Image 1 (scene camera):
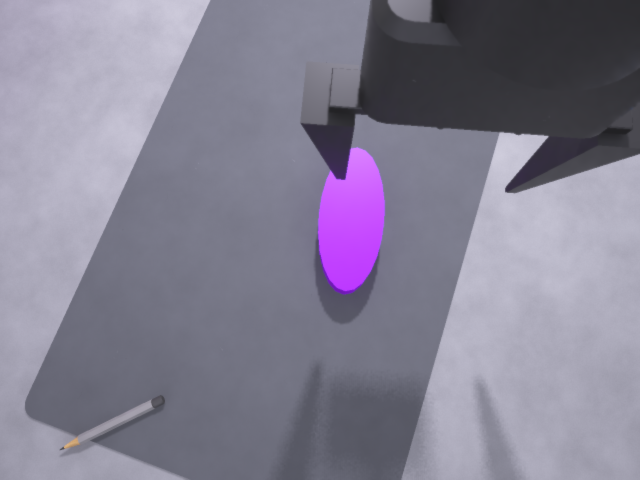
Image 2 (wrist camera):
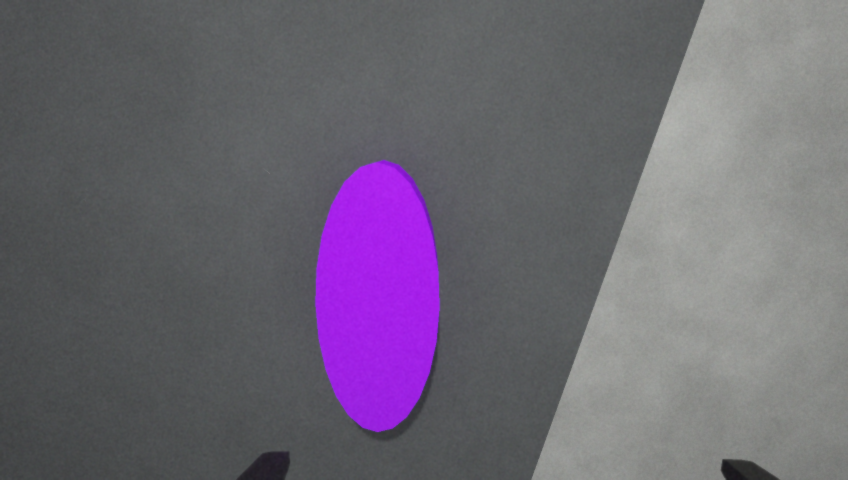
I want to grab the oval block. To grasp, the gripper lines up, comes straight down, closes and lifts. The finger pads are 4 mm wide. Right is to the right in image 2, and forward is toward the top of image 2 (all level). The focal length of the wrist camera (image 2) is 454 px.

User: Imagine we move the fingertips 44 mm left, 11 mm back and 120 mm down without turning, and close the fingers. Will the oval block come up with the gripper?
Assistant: Yes.

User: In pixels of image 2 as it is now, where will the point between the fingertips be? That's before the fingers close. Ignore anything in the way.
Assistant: (380, 320)

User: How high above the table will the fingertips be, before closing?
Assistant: 15 mm
